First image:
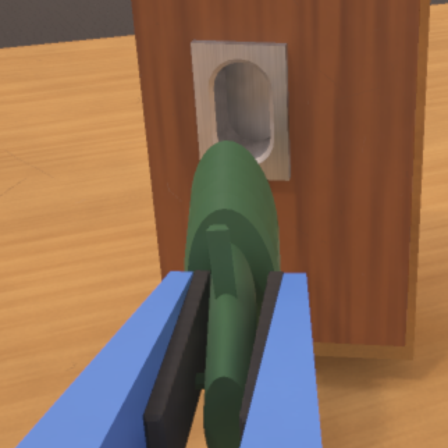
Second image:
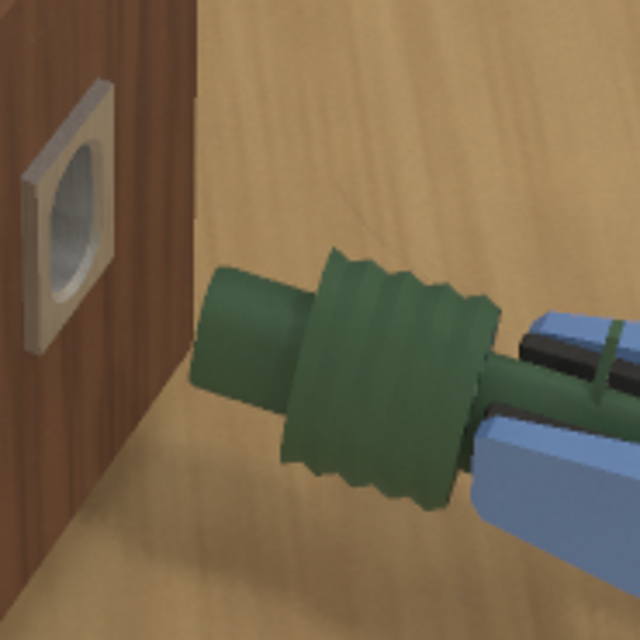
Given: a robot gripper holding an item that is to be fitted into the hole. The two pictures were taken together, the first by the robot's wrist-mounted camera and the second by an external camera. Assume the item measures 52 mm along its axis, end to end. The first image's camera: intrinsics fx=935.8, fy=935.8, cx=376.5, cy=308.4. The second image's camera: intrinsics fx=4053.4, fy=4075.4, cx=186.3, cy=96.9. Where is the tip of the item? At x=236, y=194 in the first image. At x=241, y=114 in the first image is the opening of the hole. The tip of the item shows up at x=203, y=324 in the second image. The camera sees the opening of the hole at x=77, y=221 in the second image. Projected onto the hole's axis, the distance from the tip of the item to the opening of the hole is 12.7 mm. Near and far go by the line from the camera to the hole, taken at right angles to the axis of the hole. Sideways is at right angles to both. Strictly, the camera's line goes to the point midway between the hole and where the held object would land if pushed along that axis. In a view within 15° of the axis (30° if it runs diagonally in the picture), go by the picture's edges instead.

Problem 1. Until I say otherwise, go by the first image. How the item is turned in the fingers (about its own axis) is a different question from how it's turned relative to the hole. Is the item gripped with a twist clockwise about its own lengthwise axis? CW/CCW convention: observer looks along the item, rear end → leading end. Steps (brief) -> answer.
Across its leading end, its midline runs from x=214, y=196 to x=257, y=193
Square in the fingers, that would run from x=214, y=195 to x=257, y=194
So it's rolled about 2° counterclockwise
Answer: No
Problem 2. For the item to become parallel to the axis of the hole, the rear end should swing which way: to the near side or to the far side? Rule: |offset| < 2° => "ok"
ok
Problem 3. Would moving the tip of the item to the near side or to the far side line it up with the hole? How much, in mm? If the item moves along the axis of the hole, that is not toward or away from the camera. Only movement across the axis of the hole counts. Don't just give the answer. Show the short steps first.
The first image: leading end at x=236, y=194, hole at x=241, y=114
The second image: leading end at x=203, y=324, hole at x=77, y=221
Let g be the gap along the axis, d the offset away from the first image's camera, and s the offset to the right in the first image
s ≈ 5.0 mm
In the first image it looks 11.0 mm out along the axis: 0.37 g + 0.93 d - 0.04 s = 11.0
In the second image it looks 14.3 mm out along the axis: 0.94 g + 0.12 d + 0.32 s = 14.3
Solving: g = 12.6 mm, d = 7.0 mm
Answer: Near side, 7.0 mm
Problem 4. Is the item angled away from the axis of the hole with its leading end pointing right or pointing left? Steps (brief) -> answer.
Leading end at x=236, y=194
50 mm back along its center line: x=230, y=420
If it were straight, that would be at x=149, y=379
The difference has a component of 92.6 px right
At about 9.18 px/mm, that's 92.6 / 9.18 = 10.1 mm
Its rear end leans asin(10.1 / 50) = 12° that way, so its leading end points left
Answer: Left
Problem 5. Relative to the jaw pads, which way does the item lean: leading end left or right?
Left
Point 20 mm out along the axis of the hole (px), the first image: x=216, y=159
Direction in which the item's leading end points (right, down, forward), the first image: [-0.11, -0.60, 0.79]
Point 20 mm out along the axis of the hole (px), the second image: x=271, y=293
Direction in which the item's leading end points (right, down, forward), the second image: [-0.95, -0.30, 0.13]
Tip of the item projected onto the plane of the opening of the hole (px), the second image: x=83, y=278
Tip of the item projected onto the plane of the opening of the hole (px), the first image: x=250, y=164
